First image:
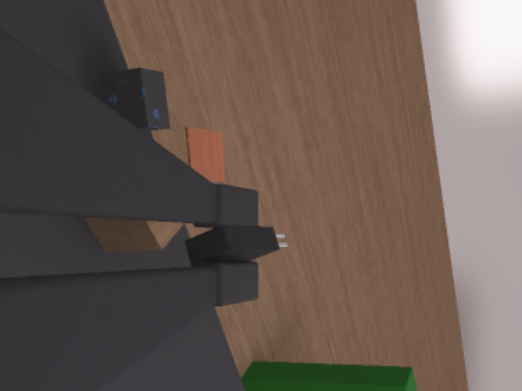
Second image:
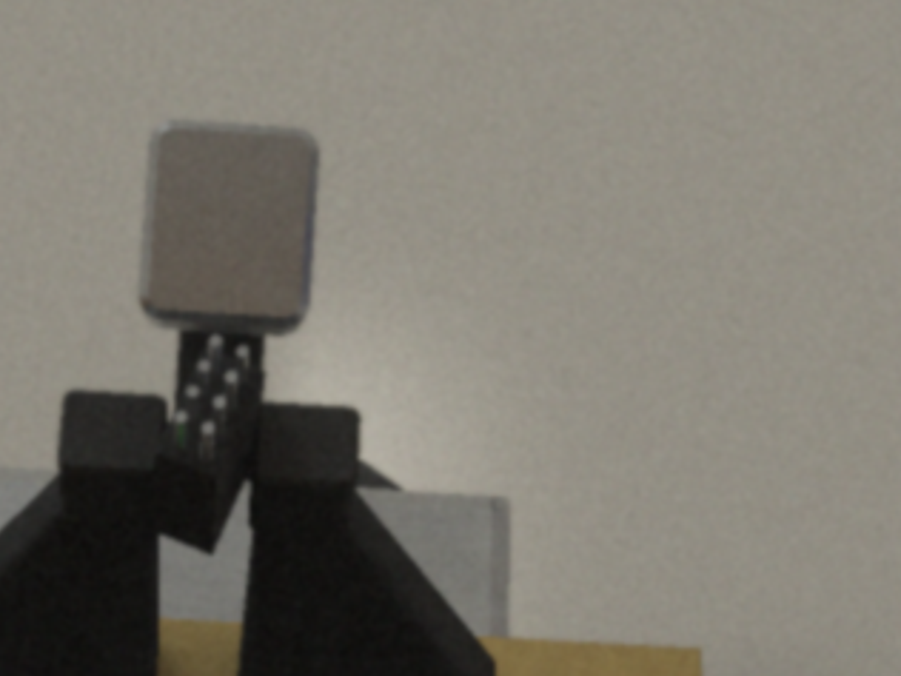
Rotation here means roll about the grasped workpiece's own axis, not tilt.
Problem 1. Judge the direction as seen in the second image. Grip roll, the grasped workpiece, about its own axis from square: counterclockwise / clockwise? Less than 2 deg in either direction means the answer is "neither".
Clockwise
